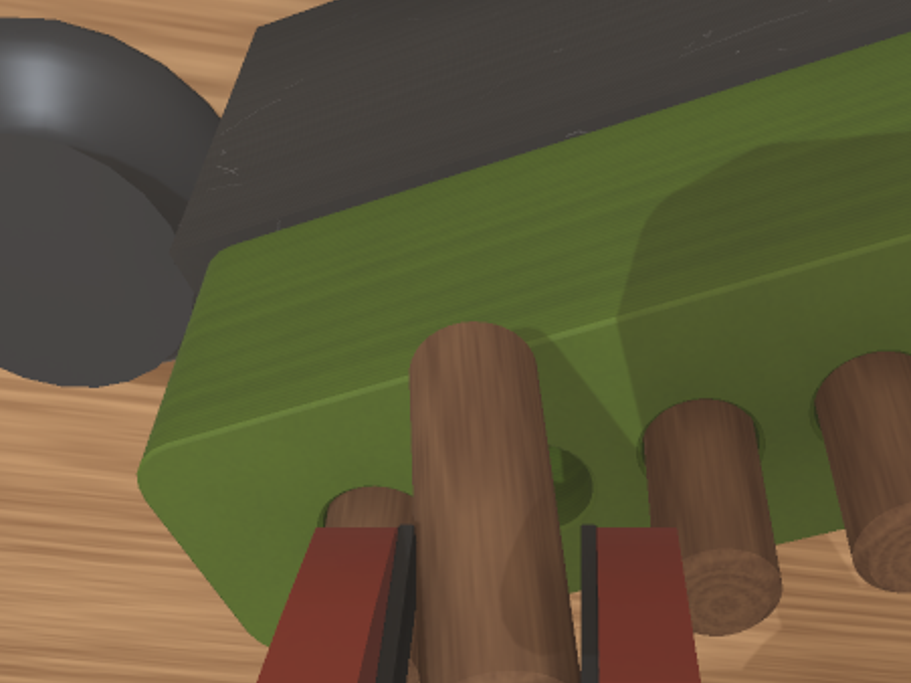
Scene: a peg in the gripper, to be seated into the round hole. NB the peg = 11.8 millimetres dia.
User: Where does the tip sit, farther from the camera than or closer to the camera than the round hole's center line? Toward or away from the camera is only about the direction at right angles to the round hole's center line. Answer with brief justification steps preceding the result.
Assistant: Tip at [472, 366], round hole at [535, 492]
Gap along the axis ≈ 6.0 mm
Pushed straight in, it lands at [475, 328]
Its miss has a component of 160.0 px closer to the camera
Scale that way ≈ 7.76 px/mm
Offset = 160.0 / 7.76 = 20.6 mm
So: Closer

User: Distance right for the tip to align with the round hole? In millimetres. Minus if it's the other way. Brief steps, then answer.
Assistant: Tip at [472, 366], round hole at [535, 492]
Gap along the axis ≈ 6.0 mm
Pushed straight in, it lands at [475, 328]
Its miss has a component of 65.4 px left
Scale that way ≈ 9.82 px/mm
Offset = 65.4 / 9.82 = 6.7 mm
So: 6.7

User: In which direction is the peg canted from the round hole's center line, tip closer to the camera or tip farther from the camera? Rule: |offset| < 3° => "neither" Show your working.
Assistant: If it were straight, the peg would be seen about 36° from end-on
It's seen about 38° from end-on
Its rear end leans 38 - 36 = 2° farther from the camera, so its tip points closer to the camera
So: neither
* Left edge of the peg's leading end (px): [422, 367]
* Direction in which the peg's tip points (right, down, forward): [-0.11, -0.74, 0.66]
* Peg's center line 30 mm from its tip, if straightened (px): [456, 603]
